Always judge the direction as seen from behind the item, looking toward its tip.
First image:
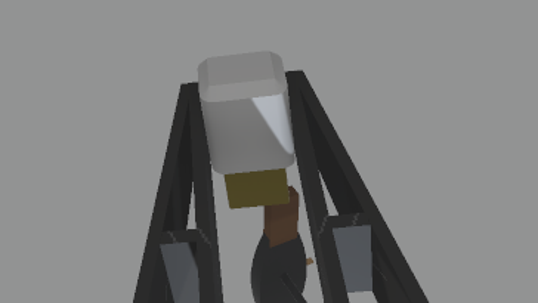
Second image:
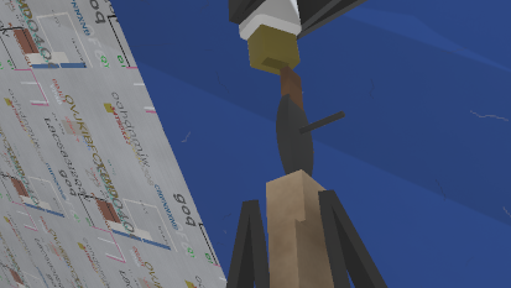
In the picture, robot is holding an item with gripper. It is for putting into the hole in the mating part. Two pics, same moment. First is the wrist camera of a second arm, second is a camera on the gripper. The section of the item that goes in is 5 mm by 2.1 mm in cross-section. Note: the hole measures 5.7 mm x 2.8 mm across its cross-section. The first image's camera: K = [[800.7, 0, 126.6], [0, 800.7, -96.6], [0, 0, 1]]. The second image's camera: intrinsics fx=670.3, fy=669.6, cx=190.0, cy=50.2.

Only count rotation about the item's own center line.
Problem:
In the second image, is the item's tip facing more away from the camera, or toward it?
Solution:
Away
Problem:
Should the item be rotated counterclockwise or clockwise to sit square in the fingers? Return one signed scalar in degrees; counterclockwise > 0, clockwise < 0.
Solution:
-29
